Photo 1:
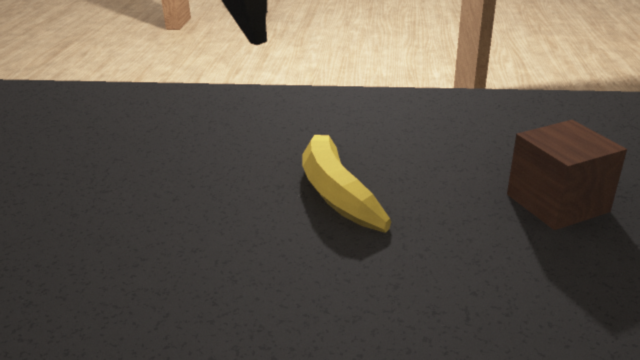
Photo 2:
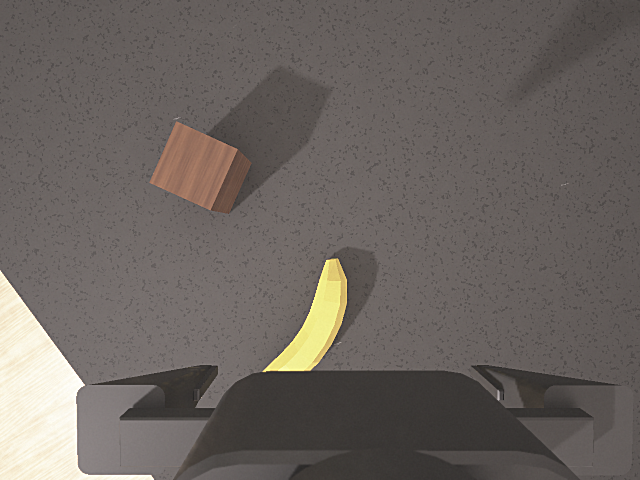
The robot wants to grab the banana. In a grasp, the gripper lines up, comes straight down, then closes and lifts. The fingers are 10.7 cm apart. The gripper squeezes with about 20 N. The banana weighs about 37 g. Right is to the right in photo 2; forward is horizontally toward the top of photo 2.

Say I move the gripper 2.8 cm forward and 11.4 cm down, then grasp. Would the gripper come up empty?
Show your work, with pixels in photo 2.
Open fingertips: (263, 271) and (403, 271)
Their height above the table: 1.0 cm
Way in: clear.
The fingers overlap it by 0.5 cm from their tips.
They meet a corner or a slope.
That's too steep for friction to hold.
Answer: Yes

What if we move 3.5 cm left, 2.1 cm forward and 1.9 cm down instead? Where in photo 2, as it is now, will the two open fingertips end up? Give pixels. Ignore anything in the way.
(157, 309) and (380, 309)
